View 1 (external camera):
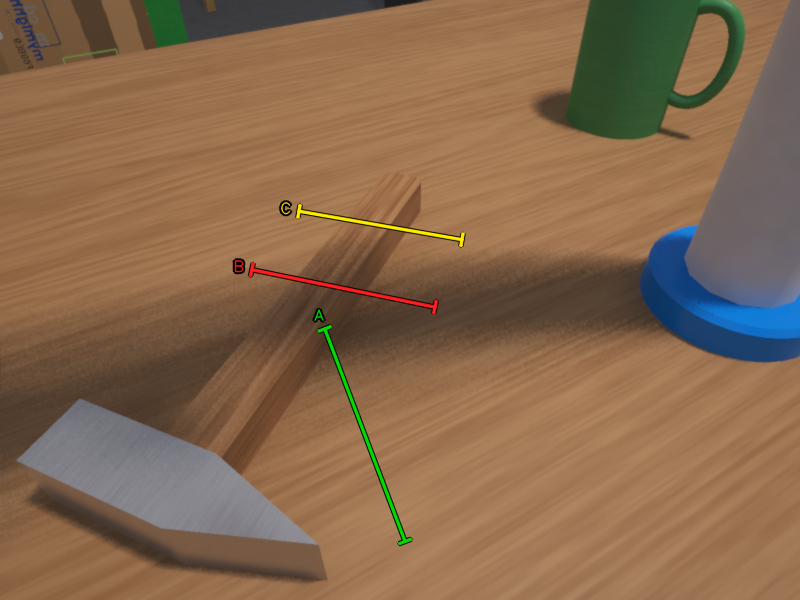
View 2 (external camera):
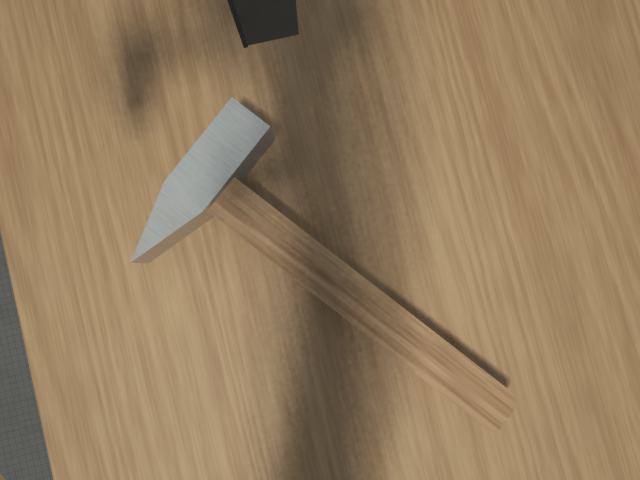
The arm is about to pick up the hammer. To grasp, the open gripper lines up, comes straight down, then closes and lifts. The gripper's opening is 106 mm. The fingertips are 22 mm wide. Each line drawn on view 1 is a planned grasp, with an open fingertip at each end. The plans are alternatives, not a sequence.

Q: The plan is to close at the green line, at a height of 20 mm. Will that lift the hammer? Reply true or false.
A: false

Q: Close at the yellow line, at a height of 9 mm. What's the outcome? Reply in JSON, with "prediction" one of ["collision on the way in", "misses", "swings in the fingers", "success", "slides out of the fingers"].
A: {"prediction": "swings in the fingers"}

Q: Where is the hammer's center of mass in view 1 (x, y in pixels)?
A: [184, 460]
